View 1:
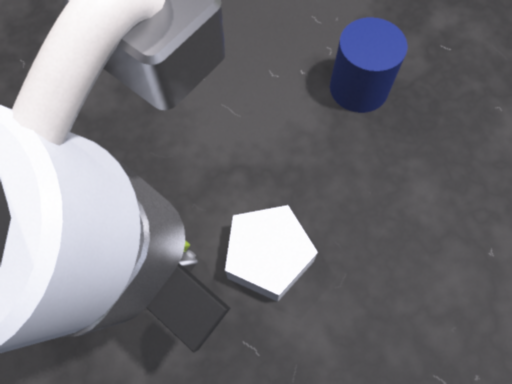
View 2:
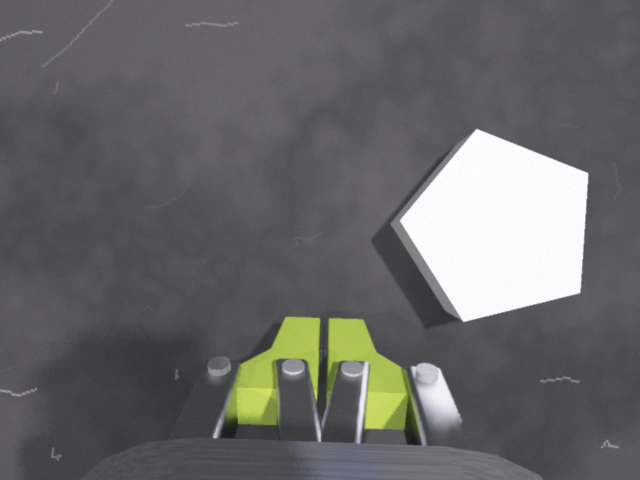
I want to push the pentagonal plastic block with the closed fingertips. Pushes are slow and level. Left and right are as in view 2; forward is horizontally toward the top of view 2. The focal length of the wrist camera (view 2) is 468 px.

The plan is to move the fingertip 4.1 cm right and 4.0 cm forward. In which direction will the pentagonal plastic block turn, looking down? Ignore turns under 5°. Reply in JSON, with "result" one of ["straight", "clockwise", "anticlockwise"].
{"result": "clockwise"}

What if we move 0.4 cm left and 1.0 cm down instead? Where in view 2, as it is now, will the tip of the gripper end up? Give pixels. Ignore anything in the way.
(310, 327)

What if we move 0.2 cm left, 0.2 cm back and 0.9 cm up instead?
(315, 350)
